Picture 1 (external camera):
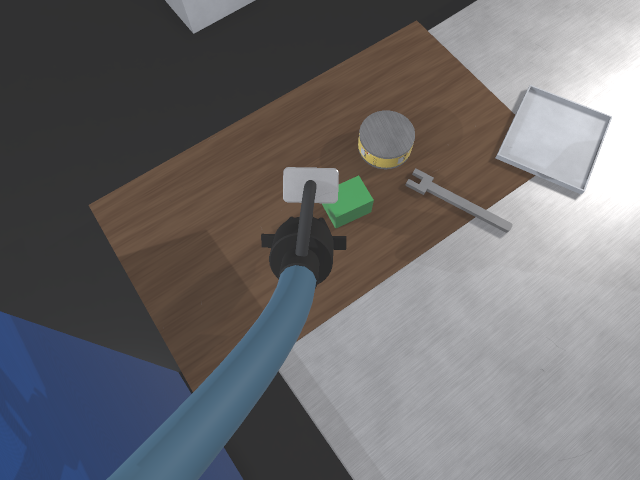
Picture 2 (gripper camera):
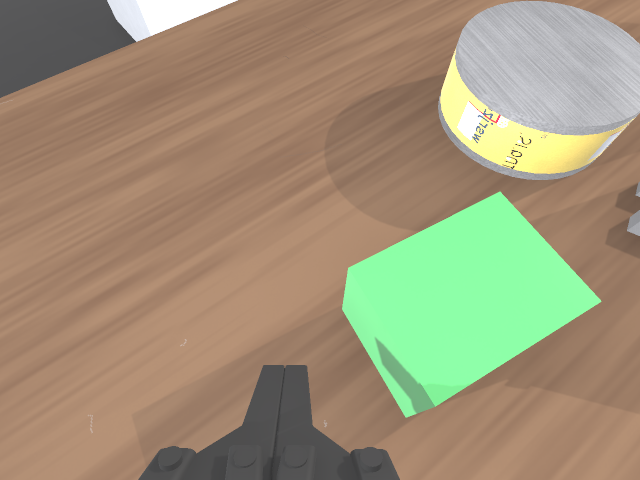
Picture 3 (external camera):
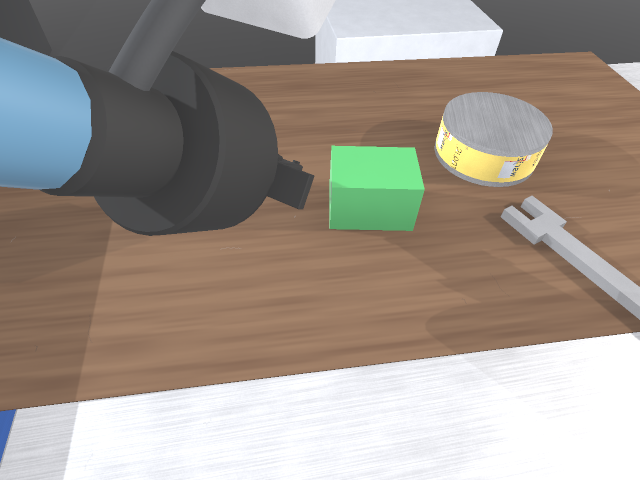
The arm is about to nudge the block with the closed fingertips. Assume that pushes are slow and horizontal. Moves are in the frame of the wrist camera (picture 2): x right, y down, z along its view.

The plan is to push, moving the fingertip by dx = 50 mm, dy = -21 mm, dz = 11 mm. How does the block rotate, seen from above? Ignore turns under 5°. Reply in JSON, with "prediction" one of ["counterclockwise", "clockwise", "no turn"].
{"prediction": "no turn"}
